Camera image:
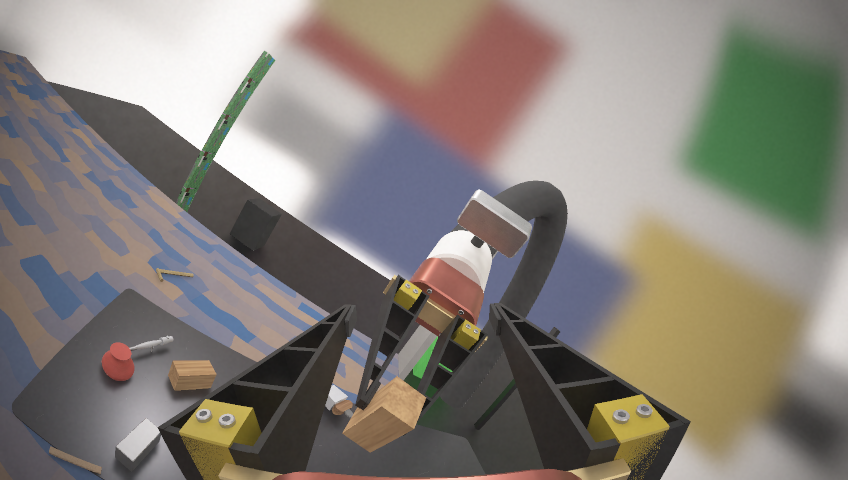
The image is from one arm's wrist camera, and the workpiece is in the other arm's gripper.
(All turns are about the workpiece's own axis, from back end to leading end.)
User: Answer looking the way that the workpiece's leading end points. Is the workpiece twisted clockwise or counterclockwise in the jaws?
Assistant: counterclockwise
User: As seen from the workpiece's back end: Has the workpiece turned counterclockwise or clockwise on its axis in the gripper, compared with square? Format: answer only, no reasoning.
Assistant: counterclockwise
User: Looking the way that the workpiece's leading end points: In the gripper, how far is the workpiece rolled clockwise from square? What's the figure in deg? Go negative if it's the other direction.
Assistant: -7
